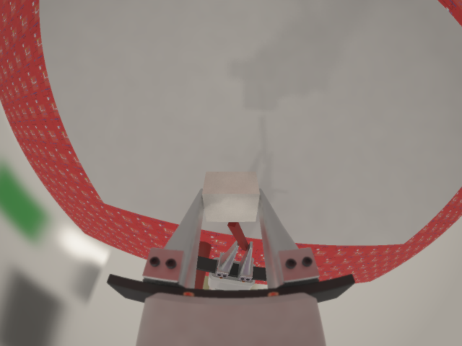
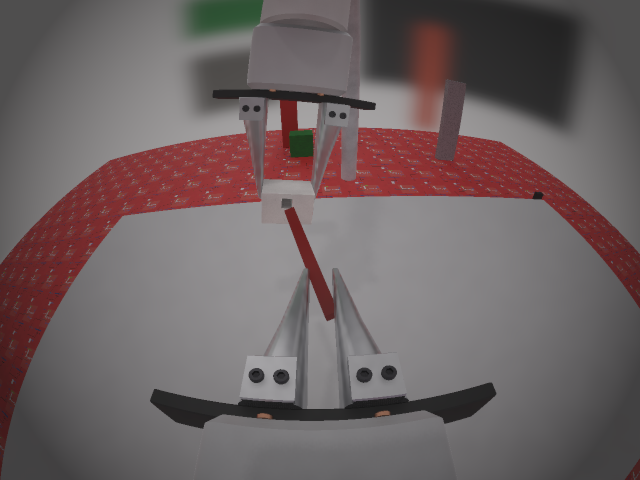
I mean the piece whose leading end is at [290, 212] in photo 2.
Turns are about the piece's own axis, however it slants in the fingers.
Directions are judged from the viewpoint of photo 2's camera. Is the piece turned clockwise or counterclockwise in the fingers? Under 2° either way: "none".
counterclockwise
